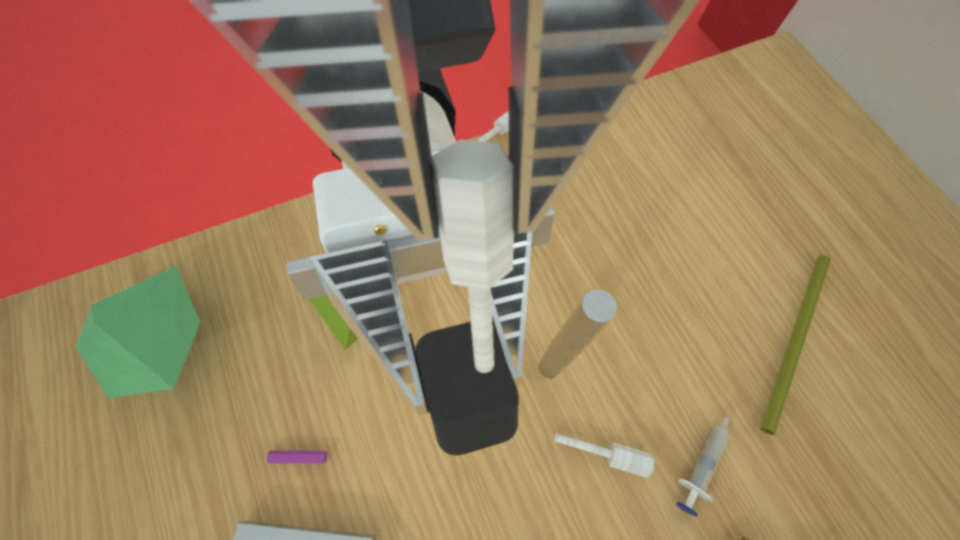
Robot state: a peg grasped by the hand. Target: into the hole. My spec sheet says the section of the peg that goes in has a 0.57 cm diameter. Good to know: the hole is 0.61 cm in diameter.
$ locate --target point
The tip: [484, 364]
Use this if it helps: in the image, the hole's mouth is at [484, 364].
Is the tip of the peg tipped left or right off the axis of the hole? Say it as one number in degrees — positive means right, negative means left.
0

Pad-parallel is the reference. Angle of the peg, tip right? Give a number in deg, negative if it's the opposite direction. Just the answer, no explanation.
0

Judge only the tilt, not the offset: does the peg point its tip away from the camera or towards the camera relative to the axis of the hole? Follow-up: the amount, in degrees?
0°

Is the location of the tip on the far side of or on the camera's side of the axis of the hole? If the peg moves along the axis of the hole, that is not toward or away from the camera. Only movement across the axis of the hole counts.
camera's side

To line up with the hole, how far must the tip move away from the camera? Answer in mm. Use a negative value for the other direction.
9
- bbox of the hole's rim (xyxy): [475, 357, 493, 372]
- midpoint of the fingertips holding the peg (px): [475, 221]
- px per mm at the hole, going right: 3.0
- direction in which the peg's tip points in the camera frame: [0.04, 0.70, 0.71]
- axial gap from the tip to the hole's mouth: 14 mm
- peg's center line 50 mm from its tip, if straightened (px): [475, 240]
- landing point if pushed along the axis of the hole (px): [486, 388]
